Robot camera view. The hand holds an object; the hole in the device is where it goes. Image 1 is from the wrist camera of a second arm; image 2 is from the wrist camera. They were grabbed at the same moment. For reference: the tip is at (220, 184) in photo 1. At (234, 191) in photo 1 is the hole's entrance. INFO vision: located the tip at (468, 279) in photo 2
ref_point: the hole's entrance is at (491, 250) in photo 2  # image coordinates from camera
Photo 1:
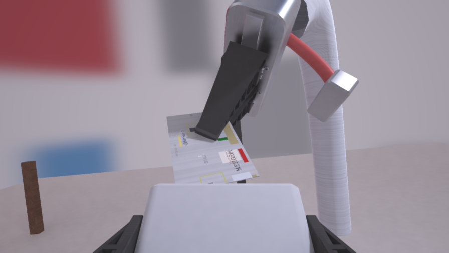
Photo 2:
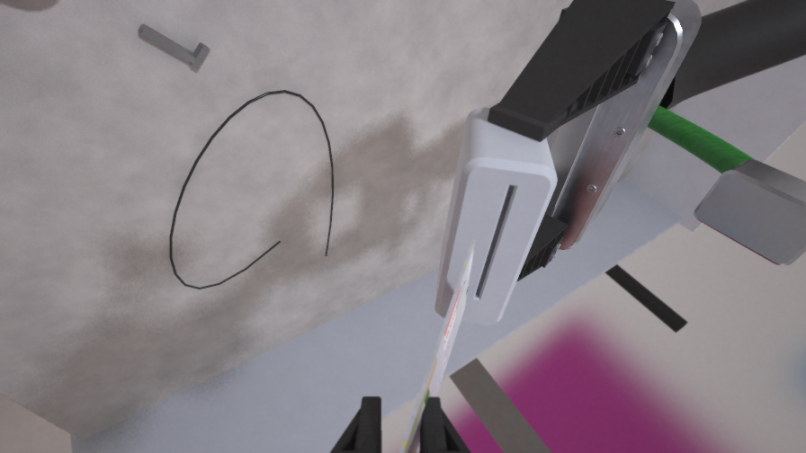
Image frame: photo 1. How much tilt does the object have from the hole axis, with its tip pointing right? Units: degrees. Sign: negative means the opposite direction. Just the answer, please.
16.9
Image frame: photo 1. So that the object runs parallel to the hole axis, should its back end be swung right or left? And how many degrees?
Right, 16.9 degrees
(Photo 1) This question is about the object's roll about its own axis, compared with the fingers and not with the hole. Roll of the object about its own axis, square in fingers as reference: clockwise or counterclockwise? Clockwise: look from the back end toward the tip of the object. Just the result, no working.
Counterclockwise
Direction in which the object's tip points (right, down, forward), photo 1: [0.29, 0.57, -0.77]
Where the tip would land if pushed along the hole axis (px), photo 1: (220, 196)
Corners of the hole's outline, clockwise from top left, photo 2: (508, 188), (514, 189), (479, 298), (474, 297)
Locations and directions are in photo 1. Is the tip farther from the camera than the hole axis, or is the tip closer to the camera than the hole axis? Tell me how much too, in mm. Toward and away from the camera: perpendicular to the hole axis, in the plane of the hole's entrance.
Farther, 7 mm
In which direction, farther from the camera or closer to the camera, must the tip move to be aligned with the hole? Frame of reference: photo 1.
Closer
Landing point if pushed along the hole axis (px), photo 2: (468, 263)
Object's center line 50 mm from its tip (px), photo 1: (203, 136)
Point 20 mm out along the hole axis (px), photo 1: (233, 161)
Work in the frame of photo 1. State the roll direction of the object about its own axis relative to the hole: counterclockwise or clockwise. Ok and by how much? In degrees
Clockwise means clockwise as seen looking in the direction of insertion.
Counterclockwise, 4.1 degrees
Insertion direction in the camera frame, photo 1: [0.00, 0.75, -0.66]
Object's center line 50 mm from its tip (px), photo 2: (418, 430)
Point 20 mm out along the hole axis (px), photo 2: (493, 295)
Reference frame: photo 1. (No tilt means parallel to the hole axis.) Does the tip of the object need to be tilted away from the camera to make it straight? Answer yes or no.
yes
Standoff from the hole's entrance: 7 mm
